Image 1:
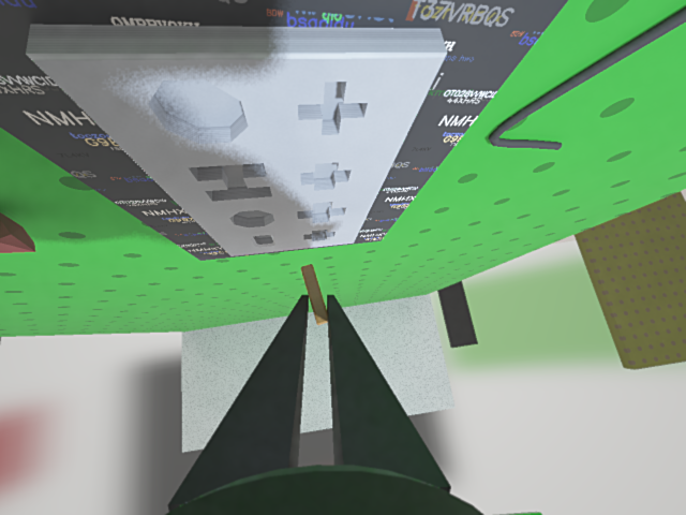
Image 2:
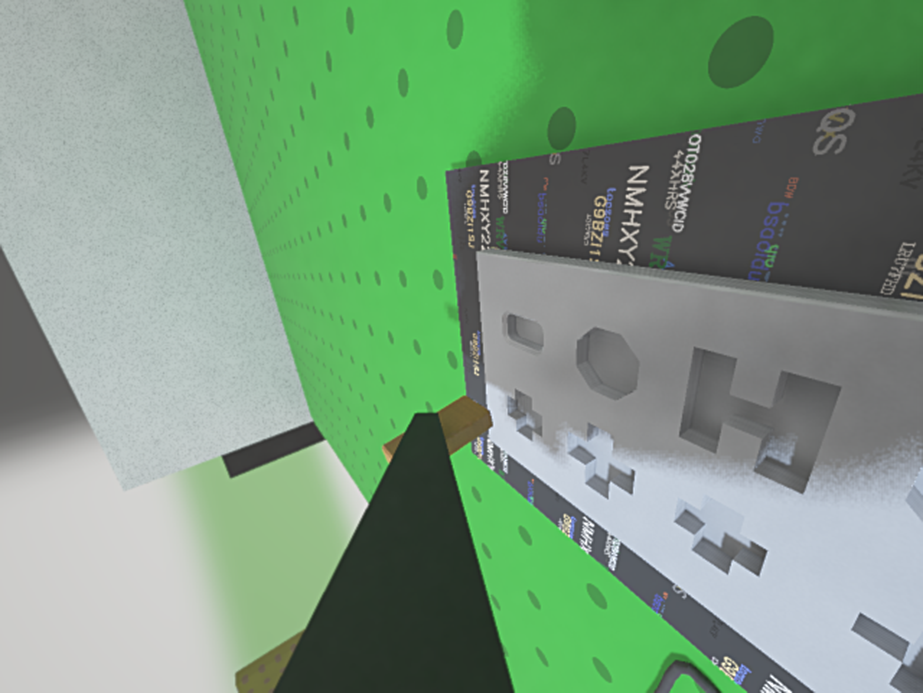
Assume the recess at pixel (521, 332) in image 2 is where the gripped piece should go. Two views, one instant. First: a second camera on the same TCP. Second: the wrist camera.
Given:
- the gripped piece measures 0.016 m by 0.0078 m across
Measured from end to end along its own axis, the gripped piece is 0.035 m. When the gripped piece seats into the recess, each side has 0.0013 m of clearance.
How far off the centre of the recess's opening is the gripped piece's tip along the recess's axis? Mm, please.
19.6 mm
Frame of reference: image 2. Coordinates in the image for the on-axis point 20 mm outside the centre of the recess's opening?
(476, 349)
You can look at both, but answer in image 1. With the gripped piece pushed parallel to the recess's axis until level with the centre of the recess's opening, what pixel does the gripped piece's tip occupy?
(303, 238)
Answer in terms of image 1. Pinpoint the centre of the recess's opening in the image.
(263, 241)
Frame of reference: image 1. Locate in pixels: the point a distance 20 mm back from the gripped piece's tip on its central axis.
(316, 298)
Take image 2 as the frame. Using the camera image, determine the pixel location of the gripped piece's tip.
(479, 409)
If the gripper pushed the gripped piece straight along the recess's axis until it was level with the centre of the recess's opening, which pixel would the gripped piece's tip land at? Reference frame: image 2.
(520, 390)
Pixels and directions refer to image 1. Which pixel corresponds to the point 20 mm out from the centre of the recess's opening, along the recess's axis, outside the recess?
(266, 272)
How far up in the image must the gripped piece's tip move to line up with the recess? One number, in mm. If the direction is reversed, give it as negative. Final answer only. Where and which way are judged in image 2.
19.5
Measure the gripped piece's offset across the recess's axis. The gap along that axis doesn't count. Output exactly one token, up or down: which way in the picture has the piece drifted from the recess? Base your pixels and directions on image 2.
down
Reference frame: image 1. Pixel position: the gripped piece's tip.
(306, 267)
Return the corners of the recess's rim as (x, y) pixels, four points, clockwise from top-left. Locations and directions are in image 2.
(504, 313), (540, 325), (540, 354), (505, 339)
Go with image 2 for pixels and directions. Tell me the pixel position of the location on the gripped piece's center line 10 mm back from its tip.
(457, 423)
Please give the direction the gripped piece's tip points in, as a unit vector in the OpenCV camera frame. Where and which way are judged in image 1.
[-0.31, -0.92, 0.23]
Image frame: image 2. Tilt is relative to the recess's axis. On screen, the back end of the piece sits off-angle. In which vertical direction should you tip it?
Up
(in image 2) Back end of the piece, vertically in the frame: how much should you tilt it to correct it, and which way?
8°, up
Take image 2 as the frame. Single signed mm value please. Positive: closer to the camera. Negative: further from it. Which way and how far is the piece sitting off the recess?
-14.7
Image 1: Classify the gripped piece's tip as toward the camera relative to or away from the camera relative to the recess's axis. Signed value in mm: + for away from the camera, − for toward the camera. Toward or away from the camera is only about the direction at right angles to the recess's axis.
0.4
